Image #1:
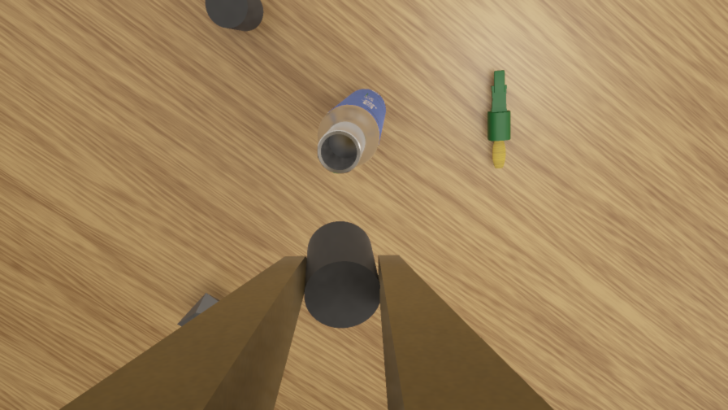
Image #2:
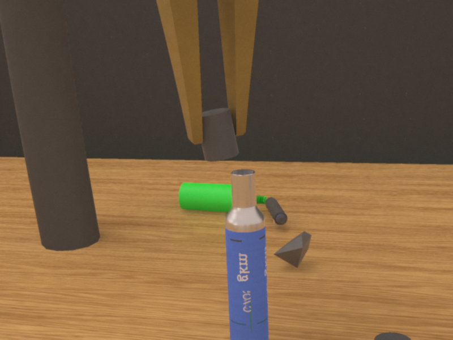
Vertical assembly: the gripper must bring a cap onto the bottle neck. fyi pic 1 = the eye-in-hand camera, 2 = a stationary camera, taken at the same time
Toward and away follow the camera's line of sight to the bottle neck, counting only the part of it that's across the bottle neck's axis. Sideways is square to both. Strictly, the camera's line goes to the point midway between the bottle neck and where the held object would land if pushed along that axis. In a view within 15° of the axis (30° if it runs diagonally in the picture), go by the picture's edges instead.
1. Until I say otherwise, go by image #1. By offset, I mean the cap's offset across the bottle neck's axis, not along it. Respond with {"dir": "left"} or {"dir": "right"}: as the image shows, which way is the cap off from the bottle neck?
{"dir": "right"}
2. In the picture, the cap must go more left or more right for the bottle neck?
More left
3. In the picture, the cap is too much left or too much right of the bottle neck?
Too much right
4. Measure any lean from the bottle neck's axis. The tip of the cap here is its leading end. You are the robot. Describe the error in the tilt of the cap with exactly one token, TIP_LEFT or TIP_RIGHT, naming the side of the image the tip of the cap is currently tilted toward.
TIP_LEFT
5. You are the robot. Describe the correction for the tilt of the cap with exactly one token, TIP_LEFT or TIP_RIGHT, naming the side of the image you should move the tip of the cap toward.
TIP_RIGHT
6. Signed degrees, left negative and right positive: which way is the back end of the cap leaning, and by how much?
+9°
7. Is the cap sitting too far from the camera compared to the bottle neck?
Yes
